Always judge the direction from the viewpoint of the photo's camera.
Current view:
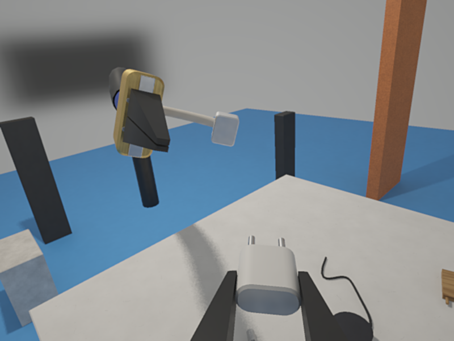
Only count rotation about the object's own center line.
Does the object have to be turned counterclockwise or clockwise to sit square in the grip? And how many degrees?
5 degrees counterclockwise
